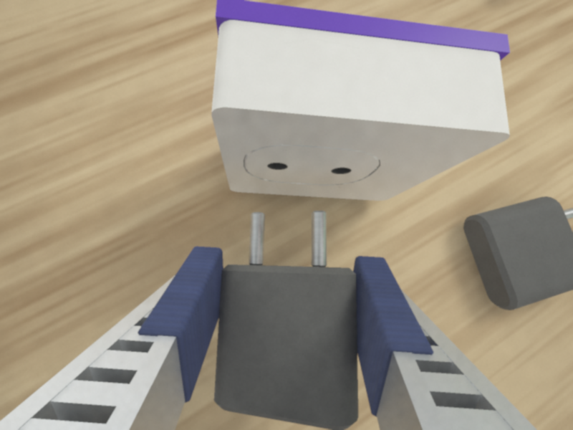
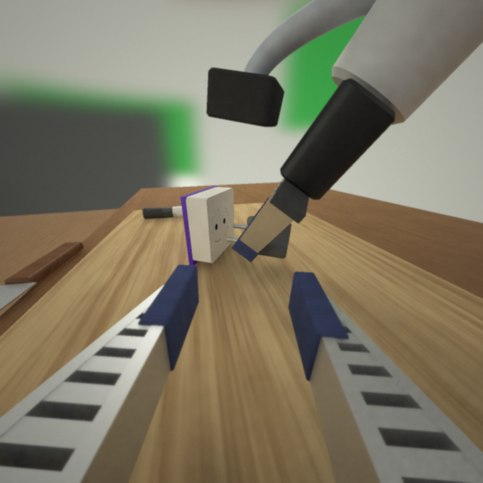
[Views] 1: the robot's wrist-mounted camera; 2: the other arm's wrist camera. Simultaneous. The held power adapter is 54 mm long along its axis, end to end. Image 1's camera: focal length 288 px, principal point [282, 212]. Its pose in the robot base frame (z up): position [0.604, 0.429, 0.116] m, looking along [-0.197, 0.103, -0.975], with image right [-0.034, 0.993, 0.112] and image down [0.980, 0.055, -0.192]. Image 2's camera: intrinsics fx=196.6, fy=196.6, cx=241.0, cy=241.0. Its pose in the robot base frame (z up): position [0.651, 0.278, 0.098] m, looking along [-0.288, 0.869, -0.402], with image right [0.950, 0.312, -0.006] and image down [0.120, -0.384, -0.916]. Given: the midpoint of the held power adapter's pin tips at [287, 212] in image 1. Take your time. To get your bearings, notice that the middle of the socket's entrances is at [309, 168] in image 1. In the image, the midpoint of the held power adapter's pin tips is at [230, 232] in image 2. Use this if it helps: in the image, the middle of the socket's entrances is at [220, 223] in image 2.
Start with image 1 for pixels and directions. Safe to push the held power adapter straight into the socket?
Not yet. Twist the held power adapter 22 deg clockwise, as seen from its back end. Move the held power adapter 6.2 mm right and 4.3 mm closer to the camera. Then slide it straight in.
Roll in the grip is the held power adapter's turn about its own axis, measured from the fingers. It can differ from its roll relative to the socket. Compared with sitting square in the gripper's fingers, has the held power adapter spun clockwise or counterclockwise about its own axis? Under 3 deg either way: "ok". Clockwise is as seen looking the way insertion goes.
counterclockwise
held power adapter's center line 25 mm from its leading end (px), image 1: [285, 298]
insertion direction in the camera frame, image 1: [0.03, -0.98, 0.20]
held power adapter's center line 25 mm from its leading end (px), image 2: [256, 235]
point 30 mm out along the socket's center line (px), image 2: [250, 226]
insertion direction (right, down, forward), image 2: [-0.95, -0.12, 0.29]
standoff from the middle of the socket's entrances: 12.4 mm
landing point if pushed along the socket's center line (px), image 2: [218, 230]
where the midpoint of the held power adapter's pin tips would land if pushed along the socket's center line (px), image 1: [288, 173]
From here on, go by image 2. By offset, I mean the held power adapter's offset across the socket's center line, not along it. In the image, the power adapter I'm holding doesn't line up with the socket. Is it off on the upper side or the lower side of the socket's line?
lower
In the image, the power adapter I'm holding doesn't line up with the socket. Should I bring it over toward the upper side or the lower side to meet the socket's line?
upper
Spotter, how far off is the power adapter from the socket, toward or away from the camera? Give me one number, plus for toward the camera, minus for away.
+3.2 mm
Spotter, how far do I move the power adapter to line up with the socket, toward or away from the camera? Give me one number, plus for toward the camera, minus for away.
-3.2 mm
